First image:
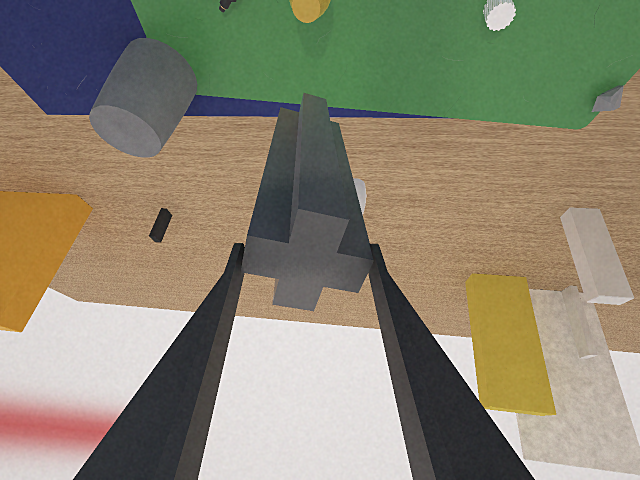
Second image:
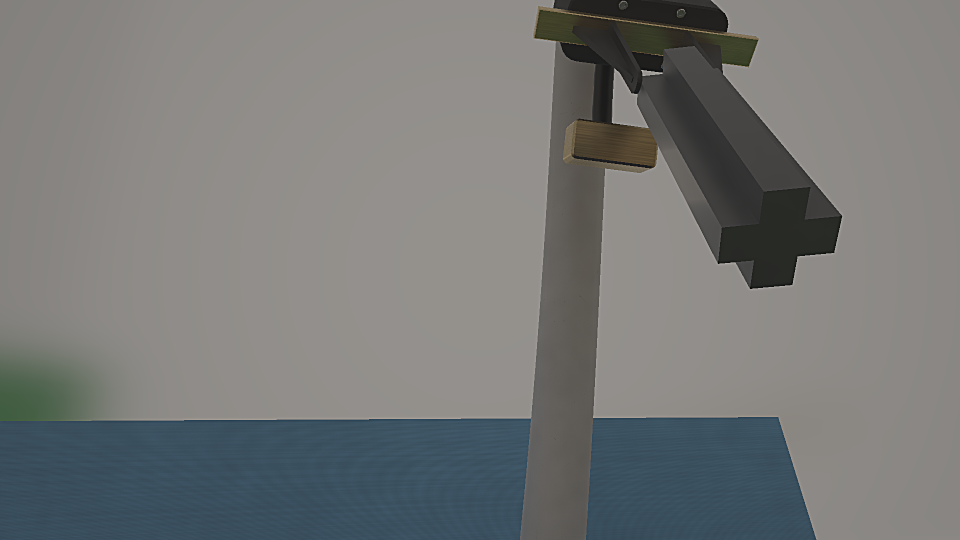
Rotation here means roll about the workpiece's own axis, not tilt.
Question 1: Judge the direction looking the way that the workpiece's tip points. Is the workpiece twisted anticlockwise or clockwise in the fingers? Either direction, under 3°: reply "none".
Clockwise
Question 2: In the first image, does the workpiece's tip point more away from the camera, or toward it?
Away
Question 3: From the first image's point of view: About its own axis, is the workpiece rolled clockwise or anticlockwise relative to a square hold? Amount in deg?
Clockwise, 14°
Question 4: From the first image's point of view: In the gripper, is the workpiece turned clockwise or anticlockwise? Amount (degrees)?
Clockwise, 14°
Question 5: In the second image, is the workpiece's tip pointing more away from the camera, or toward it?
Toward
